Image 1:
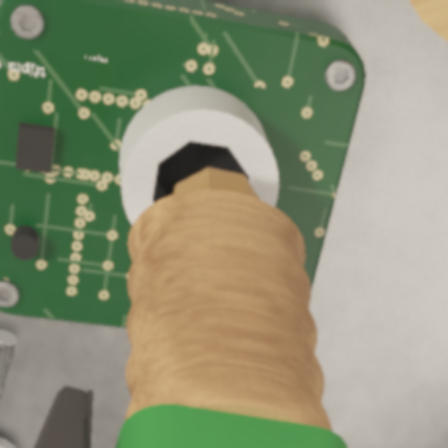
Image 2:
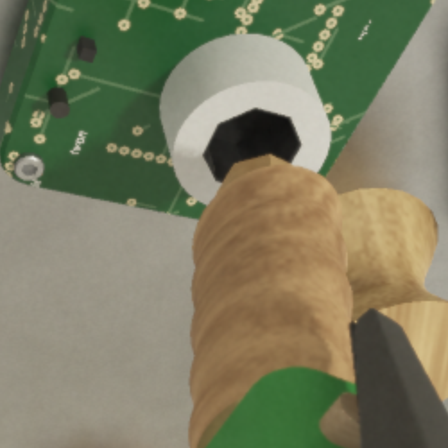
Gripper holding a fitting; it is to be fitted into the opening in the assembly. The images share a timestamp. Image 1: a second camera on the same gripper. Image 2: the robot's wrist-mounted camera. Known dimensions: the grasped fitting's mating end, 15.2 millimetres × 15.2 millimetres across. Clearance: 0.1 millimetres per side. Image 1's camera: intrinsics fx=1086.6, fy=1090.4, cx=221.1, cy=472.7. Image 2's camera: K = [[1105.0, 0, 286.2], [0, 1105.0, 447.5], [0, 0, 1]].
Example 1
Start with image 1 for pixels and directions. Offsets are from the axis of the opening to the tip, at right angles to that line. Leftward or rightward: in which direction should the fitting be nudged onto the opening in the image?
Leftward
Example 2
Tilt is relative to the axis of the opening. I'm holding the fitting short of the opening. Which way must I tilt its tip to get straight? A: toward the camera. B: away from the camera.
B
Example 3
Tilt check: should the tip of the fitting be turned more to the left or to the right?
left
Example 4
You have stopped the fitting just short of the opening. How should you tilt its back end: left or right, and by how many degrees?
Right, 6°
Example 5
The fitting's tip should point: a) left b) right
a
